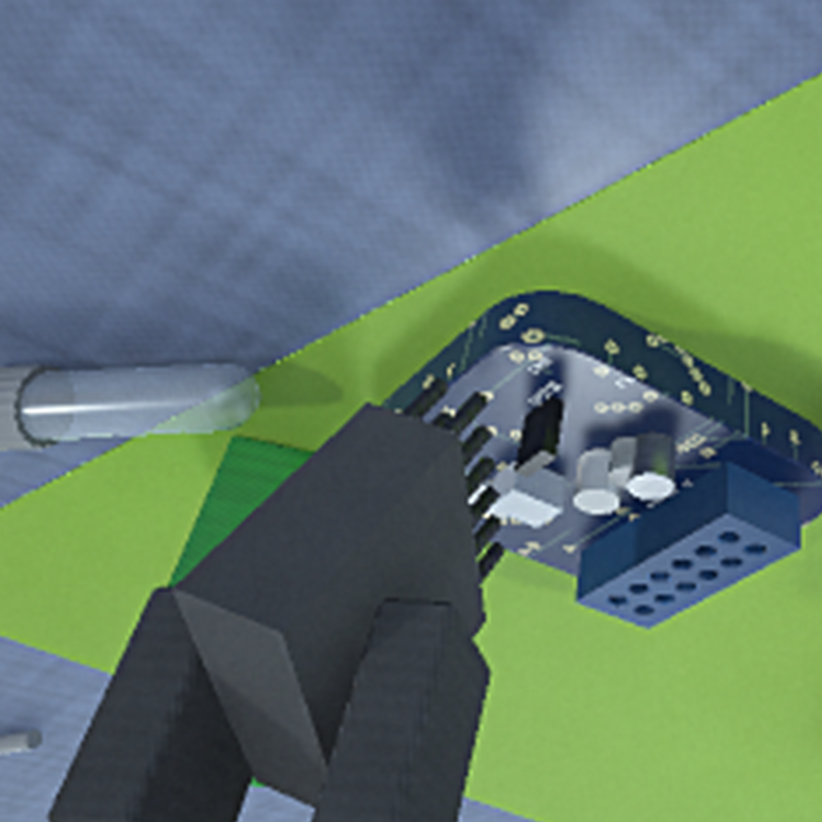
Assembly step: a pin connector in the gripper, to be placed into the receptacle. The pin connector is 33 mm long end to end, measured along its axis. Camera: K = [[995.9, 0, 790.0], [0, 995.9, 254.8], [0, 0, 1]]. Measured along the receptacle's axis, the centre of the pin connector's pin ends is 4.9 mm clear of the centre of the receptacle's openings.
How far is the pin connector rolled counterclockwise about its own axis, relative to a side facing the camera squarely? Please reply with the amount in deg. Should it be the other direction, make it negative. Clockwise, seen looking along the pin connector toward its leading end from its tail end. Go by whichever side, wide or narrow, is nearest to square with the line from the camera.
31.1
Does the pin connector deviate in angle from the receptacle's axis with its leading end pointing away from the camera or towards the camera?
Away
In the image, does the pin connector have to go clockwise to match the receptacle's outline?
Yes.
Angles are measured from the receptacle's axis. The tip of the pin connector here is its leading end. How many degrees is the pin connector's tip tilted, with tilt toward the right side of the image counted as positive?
23.1°
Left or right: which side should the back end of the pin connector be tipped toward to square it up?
Right
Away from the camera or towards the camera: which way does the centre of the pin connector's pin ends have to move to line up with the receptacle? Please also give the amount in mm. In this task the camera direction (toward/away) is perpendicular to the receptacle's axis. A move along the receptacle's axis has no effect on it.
32.1 mm away
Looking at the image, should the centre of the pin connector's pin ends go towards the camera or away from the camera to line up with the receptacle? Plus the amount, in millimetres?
32.1 mm away
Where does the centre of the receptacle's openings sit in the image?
(684, 576)
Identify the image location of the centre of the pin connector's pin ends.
(471, 470)
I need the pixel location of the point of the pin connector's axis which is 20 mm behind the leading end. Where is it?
(358, 605)
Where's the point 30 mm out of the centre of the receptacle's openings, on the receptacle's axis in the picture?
(674, 796)
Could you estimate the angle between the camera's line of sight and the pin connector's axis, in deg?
57.8
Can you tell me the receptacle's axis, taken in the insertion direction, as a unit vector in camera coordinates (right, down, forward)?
[-0.03, -0.71, 0.70]
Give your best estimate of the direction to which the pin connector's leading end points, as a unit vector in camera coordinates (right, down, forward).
[0.33, -0.52, 0.79]
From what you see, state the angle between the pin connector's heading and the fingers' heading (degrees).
23.2
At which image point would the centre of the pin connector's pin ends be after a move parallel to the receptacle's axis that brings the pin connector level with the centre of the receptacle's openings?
(479, 436)
